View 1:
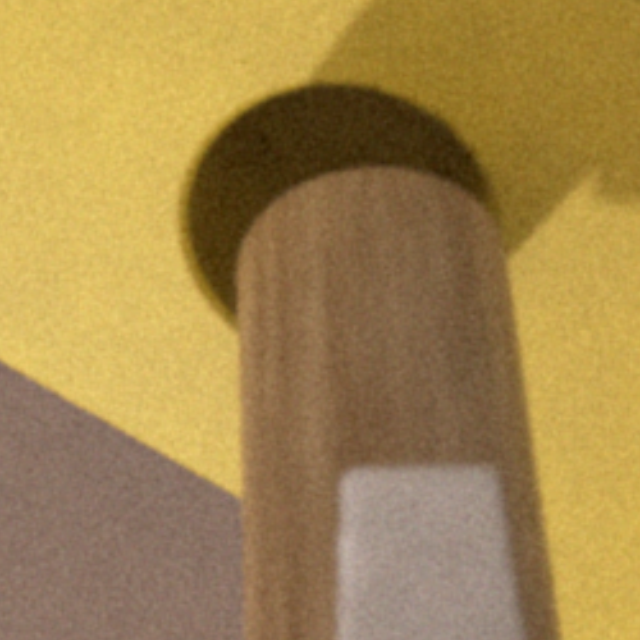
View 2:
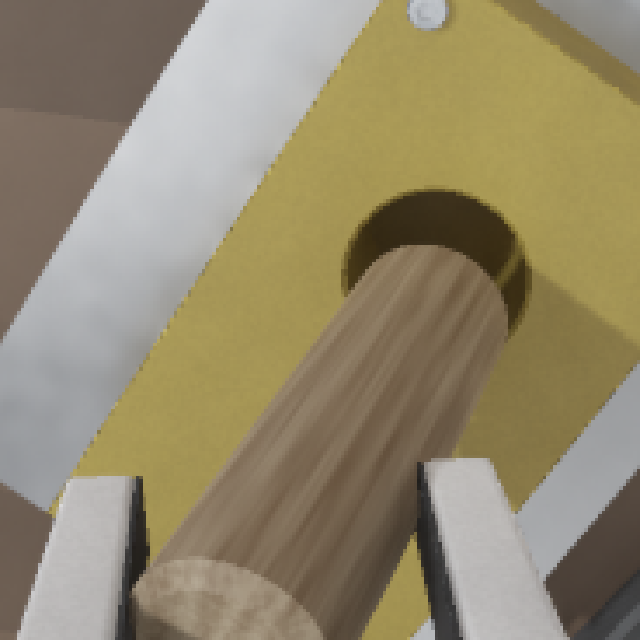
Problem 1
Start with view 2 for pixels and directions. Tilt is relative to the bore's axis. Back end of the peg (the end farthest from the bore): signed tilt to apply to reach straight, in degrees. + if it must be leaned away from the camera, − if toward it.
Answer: -9°
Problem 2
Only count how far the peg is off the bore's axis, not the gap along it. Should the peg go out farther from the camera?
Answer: No
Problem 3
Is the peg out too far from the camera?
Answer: Yes
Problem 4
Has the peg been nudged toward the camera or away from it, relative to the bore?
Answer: Away from it
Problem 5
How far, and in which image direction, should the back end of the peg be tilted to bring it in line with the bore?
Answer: 11° to the right
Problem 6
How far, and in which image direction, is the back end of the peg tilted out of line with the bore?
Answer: 11° to the left
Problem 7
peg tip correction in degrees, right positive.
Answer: -11
